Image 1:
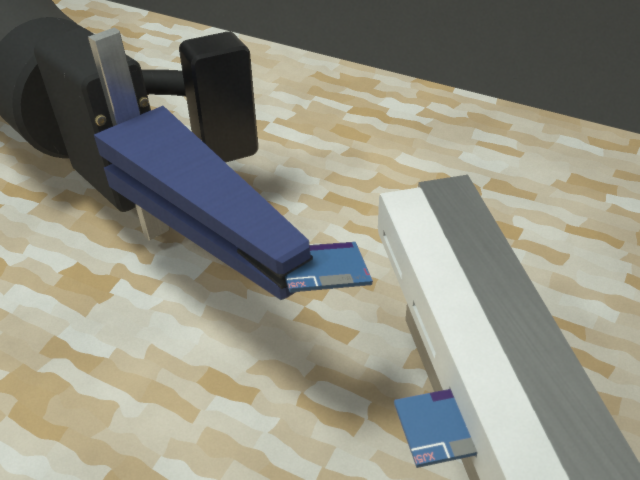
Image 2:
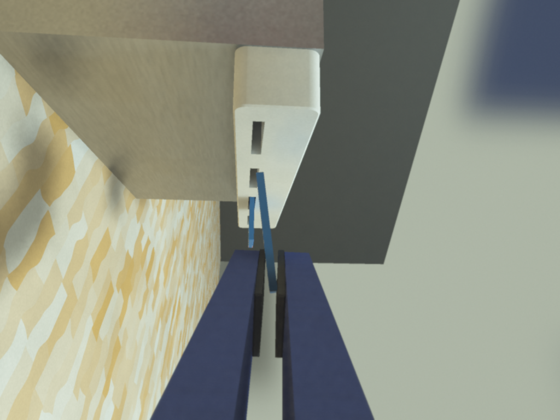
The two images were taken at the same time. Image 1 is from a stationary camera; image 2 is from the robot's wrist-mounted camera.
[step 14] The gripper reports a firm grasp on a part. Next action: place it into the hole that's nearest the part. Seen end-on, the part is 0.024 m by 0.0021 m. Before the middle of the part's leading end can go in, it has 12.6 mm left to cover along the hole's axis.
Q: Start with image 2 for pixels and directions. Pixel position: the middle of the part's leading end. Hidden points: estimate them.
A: (260, 183)

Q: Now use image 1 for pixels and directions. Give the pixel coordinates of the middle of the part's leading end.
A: (363, 262)

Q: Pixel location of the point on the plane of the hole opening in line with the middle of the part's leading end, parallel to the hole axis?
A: (394, 257)

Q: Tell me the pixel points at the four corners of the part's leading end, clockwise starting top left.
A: (355, 241), (373, 280), (372, 285), (355, 245)

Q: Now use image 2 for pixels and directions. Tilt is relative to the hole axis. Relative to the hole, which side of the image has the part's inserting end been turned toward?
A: Left

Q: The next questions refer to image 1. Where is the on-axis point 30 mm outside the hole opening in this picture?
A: (318, 266)

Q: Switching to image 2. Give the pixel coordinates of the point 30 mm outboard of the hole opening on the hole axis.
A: (255, 239)

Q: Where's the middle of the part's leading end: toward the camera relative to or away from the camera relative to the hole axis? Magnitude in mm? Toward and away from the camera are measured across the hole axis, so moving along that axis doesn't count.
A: away, 4 mm

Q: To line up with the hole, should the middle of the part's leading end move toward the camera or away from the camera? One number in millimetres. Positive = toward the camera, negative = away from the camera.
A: +4

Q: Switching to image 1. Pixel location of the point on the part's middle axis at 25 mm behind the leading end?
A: (301, 267)

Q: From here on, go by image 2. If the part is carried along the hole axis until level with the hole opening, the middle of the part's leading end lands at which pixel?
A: (261, 144)

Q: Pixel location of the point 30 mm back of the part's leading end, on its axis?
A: (272, 285)

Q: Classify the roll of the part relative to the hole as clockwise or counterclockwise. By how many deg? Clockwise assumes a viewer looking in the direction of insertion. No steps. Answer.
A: counterclockwise, 3°

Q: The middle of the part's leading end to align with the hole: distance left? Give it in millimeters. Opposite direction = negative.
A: +1

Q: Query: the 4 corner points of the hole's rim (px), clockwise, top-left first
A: (252, 121), (264, 121), (261, 154), (250, 154)

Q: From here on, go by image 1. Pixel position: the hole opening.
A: (392, 253)

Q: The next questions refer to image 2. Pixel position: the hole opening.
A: (257, 139)

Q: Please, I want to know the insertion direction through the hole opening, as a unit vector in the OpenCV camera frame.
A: [0.01, -0.97, 0.22]

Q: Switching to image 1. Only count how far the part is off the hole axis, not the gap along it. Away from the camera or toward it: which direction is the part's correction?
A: Away from the camera.

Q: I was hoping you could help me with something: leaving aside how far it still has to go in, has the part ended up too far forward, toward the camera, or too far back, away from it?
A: forward

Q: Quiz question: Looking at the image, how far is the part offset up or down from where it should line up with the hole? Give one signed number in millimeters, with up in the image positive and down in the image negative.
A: -2 mm

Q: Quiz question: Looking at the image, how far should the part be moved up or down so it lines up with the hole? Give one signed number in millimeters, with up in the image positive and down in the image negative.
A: +2 mm
